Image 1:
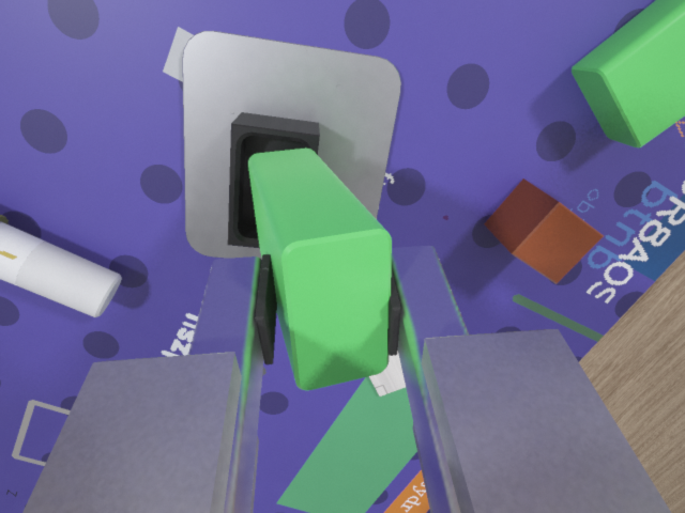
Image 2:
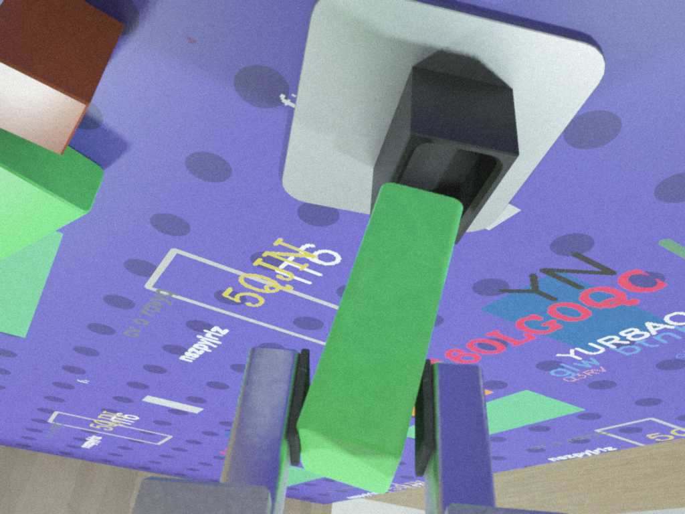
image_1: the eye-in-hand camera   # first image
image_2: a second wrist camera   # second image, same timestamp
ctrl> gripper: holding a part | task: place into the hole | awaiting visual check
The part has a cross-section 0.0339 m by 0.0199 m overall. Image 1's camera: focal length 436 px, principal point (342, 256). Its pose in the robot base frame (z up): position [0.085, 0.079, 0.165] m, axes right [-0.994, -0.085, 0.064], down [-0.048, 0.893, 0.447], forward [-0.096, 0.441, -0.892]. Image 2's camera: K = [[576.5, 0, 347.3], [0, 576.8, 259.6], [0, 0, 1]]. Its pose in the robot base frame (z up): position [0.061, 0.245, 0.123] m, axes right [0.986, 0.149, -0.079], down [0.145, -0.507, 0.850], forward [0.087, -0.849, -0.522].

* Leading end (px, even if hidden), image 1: (287, 205)
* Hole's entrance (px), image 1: (271, 193)
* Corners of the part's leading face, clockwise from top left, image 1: (249, 156), (312, 149), (319, 247), (263, 256)
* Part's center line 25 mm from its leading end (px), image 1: (303, 239)
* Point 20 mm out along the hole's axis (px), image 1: (265, 215)
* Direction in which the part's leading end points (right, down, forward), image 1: [-0.28, -0.45, 0.85]
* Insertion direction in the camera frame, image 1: [-0.06, -0.45, 0.89]
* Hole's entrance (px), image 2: (436, 196)
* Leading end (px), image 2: (414, 231)
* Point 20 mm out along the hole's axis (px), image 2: (436, 259)
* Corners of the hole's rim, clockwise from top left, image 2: (418, 144), (502, 161), (450, 238), (381, 225)
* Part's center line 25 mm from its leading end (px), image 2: (389, 313)
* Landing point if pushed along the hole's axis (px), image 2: (415, 194)
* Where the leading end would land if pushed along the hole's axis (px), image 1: (288, 192)
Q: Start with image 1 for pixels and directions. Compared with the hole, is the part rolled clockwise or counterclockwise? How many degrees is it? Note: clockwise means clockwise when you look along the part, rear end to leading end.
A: 10° counterclockwise
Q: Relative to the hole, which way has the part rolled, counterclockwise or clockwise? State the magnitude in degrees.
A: 10° counterclockwise
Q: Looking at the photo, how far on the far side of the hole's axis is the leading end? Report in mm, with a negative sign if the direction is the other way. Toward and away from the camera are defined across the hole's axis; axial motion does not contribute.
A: -1
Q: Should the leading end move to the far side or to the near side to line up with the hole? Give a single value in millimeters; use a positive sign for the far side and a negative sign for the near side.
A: 1
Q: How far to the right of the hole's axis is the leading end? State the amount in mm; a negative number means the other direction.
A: 6
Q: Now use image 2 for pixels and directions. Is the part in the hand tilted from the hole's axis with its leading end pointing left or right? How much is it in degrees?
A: 12° right
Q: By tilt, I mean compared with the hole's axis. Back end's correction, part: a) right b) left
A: a
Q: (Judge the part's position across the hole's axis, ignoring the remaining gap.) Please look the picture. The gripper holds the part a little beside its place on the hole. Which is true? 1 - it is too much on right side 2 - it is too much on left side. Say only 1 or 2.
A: 2
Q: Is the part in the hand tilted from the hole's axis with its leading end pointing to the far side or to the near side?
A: Far side
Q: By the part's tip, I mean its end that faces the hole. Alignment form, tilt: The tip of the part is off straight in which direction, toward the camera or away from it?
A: The tip is off straight by 3° away from the camera.
